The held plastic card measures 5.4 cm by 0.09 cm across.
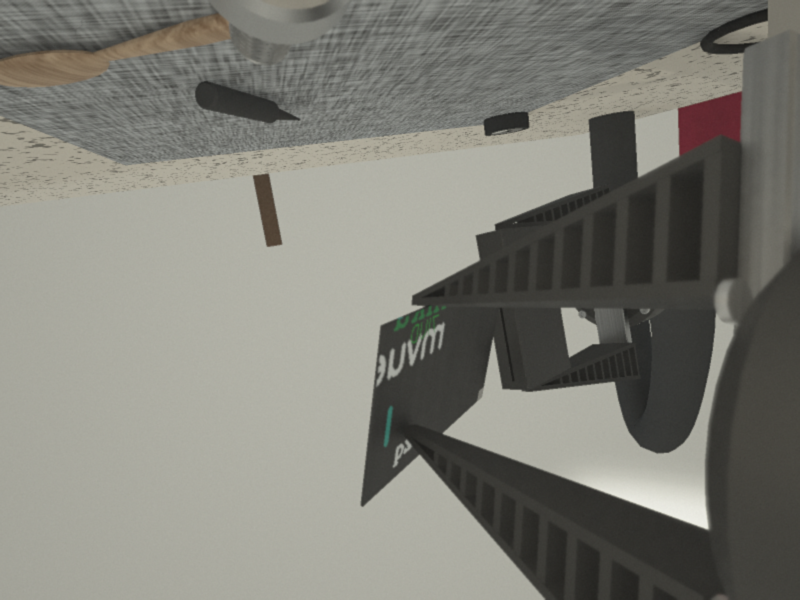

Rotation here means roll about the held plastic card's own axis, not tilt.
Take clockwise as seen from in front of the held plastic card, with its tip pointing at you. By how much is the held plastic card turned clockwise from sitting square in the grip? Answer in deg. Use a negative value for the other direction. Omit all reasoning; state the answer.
-13
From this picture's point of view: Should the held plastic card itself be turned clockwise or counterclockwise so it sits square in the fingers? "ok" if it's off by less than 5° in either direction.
Counterclockwise
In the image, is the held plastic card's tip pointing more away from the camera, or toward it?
Away
